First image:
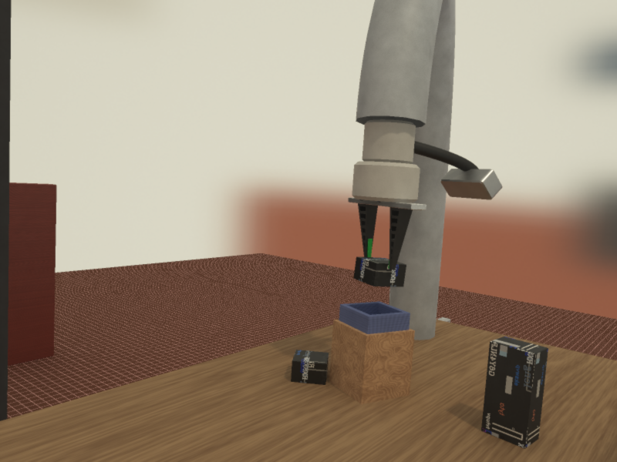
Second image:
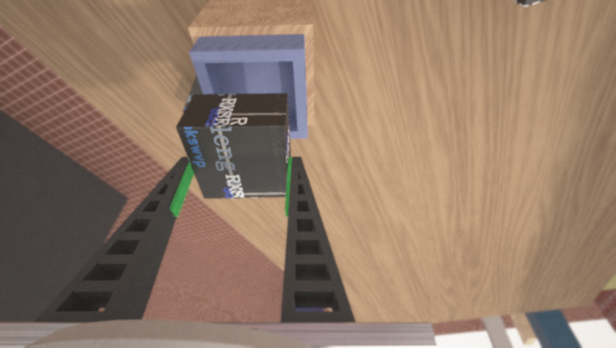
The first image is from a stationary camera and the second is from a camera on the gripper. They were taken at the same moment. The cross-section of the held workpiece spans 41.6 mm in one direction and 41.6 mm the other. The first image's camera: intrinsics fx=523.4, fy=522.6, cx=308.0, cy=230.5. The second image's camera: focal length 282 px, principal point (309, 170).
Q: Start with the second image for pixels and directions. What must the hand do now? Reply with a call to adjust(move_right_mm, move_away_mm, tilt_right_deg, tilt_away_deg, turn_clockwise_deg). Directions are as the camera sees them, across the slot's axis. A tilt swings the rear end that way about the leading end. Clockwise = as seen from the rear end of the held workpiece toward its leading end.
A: adjust(0.3, 2.0, 0, 3, -1)
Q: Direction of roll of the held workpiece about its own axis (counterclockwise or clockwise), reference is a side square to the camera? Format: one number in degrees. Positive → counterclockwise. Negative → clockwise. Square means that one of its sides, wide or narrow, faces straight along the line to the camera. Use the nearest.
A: 19
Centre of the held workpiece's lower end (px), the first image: (378, 282)
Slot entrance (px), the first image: (374, 308)
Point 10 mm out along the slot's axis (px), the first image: (375, 300)
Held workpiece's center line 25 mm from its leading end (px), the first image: (380, 261)
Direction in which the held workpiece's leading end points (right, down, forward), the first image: [-0.12, 0.99, 0.09]
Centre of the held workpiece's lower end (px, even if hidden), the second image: (247, 131)
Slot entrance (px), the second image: (255, 100)
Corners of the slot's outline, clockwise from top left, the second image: (204, 63), (292, 61), (297, 131), (225, 132)
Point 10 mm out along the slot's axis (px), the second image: (253, 110)
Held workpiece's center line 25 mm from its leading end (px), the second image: (240, 165)
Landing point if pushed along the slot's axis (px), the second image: (255, 97)
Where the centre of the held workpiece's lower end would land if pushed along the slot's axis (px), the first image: (376, 308)
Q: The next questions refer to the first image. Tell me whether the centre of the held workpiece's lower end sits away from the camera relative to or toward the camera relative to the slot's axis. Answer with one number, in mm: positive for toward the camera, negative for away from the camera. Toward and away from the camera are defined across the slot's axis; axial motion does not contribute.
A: -0.9
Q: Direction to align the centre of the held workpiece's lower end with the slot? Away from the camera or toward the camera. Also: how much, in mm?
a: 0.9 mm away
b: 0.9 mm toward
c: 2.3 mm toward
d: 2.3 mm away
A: b
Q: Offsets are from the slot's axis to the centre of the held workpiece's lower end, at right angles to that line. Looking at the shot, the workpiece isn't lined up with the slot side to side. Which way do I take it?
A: Left
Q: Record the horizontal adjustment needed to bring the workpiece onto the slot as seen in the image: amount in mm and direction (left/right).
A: 1.8 mm left
